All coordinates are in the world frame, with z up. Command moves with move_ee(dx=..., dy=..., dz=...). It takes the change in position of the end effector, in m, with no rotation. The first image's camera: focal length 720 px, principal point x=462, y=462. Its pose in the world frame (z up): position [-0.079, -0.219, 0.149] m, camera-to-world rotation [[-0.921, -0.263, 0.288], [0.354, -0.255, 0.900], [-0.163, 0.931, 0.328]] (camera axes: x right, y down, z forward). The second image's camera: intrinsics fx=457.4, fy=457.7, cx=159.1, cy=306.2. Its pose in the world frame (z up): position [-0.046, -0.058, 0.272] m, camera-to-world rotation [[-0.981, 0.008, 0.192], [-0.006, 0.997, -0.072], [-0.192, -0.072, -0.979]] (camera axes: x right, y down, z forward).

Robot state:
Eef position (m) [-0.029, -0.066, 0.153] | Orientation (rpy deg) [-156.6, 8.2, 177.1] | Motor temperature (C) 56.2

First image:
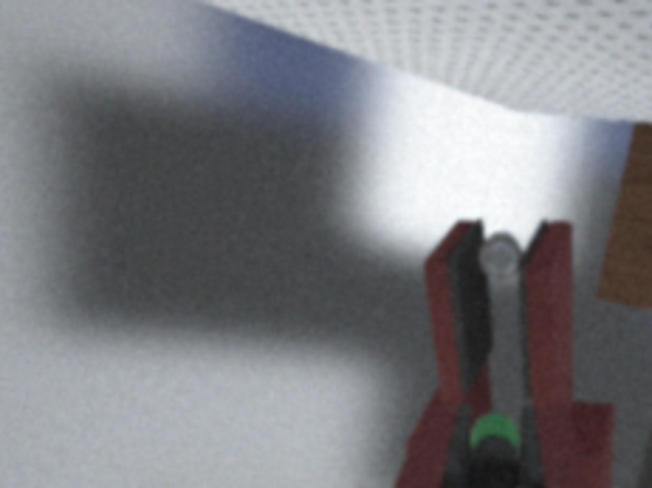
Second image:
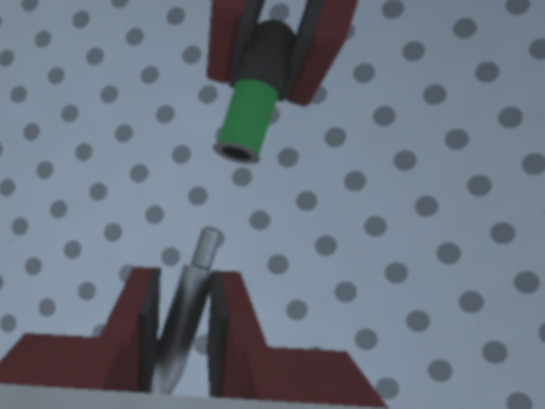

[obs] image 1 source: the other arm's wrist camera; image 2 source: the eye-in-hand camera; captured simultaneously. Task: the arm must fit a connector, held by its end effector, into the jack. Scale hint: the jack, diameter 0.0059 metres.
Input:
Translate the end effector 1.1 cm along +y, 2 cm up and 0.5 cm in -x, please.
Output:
move_ee(dx=-0.005, dy=0.011, dz=0.020)

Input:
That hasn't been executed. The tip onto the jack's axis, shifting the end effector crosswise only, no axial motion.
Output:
move_ee(dx=-0.004, dy=0.002, dz=0.031)

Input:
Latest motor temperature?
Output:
56.2 C
